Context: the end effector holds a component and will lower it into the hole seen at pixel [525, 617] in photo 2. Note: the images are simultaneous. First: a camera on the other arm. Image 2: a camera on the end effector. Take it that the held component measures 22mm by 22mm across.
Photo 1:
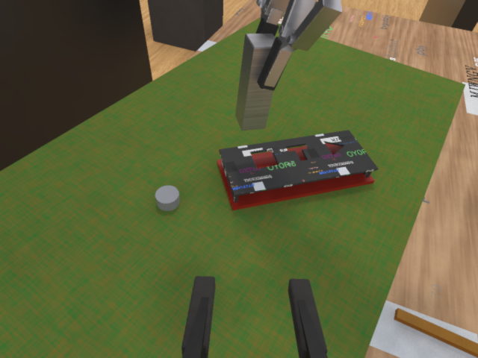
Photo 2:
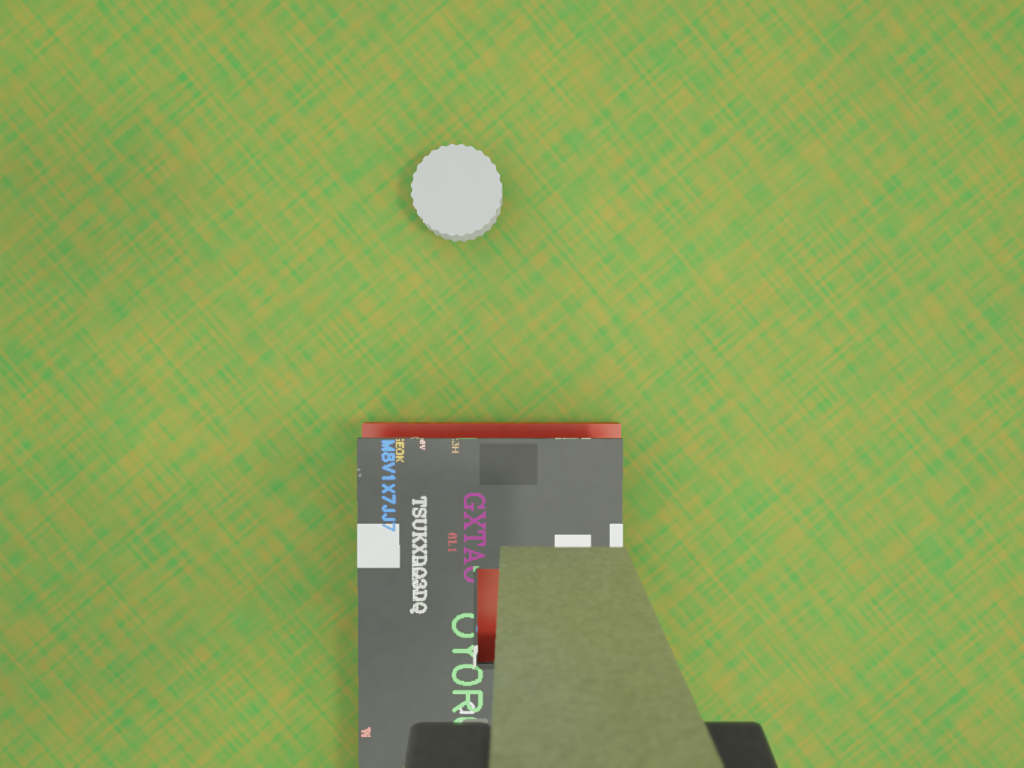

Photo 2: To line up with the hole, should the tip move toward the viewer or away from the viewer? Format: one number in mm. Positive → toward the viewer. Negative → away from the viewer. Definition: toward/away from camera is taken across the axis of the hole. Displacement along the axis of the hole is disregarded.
-16.4
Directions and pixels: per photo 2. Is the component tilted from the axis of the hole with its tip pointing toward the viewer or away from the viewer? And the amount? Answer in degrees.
Toward, 3 degrees
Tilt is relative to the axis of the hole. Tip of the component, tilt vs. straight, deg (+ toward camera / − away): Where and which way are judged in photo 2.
3°
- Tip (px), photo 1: (249, 122)
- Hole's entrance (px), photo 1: (264, 158)
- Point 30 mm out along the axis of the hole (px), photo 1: (268, 135)
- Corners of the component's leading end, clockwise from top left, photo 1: (235, 116), (257, 114), (264, 128), (242, 130)
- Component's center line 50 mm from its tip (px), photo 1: (258, 72)
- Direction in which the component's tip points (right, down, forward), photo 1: [-0.11, 0.67, 0.74]
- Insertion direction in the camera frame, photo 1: [-0.05, 0.66, 0.75]
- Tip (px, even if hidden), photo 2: (562, 605)
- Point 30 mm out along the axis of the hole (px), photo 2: (528, 669)
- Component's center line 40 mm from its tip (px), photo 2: (580, 722)
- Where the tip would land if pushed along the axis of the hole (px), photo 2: (549, 544)
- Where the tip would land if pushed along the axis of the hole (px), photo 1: (246, 157)
